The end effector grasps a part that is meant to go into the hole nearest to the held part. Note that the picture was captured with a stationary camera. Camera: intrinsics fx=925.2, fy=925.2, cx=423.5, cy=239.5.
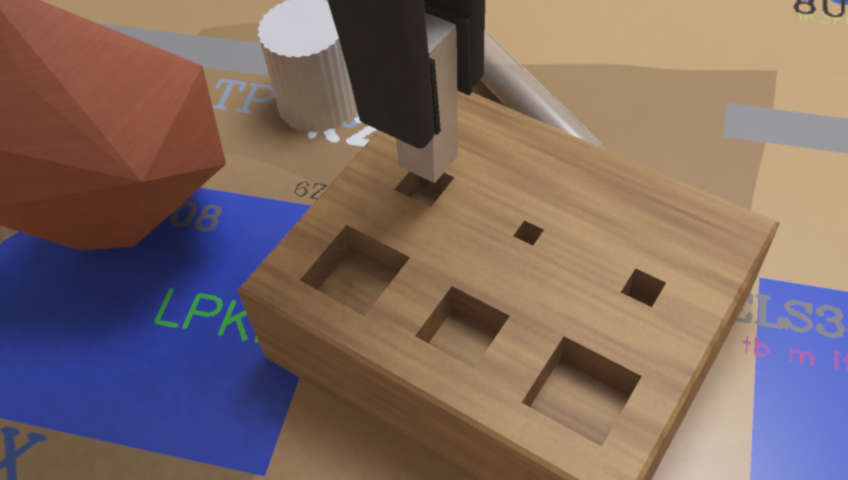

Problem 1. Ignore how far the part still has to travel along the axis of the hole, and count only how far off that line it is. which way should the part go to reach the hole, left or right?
left
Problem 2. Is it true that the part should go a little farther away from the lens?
Yes
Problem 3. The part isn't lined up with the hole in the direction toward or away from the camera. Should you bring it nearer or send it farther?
Farther
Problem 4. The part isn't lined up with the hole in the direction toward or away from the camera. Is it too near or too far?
Too near
